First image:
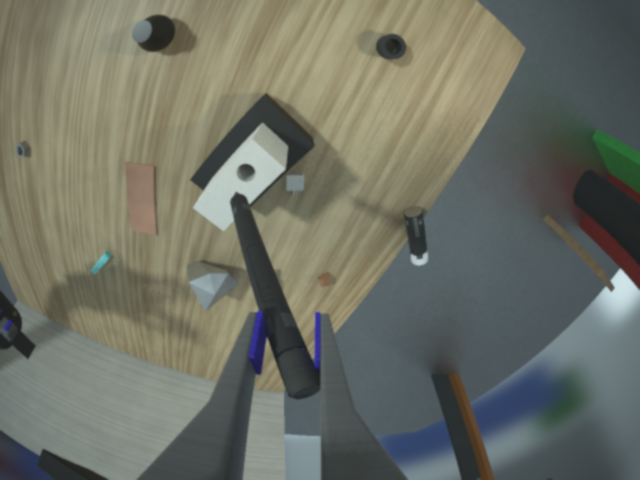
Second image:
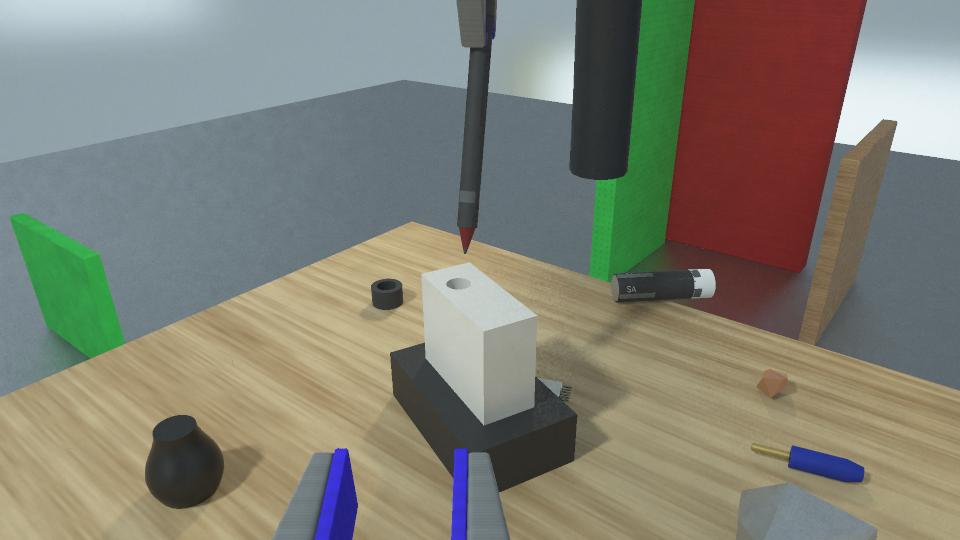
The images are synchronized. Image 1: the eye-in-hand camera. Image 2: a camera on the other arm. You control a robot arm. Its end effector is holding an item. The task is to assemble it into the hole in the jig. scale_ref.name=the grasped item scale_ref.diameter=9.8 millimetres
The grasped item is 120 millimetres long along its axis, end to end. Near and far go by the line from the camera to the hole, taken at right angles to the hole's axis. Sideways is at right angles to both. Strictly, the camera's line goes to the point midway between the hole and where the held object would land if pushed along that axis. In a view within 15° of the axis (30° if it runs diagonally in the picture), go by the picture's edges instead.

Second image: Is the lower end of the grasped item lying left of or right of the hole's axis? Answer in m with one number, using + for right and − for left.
0.0034
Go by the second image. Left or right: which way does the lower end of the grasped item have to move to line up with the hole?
Left
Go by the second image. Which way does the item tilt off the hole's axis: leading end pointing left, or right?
Left
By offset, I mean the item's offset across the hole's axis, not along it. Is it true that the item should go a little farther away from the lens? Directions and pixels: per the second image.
Yes
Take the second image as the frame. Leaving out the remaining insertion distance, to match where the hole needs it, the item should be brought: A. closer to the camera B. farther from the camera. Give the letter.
B
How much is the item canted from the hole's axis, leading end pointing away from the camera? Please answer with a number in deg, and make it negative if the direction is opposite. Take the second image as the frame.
-17
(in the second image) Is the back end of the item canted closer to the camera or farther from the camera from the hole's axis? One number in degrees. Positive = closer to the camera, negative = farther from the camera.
-17
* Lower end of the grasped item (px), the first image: (236, 192)
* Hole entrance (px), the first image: (245, 172)
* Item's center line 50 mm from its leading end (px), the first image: (250, 239)
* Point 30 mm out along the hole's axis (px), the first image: (236, 193)
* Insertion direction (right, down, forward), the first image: [-0.07, -0.58, 0.81]
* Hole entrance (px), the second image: (458, 283)
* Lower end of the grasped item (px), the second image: (465, 253)
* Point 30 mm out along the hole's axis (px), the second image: (457, 227)
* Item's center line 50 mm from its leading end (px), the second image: (473, 148)
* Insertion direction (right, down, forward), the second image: [0.01, 0.90, 0.44]
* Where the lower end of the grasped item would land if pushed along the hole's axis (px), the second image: (465, 287)
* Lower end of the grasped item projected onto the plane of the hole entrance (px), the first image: (241, 179)
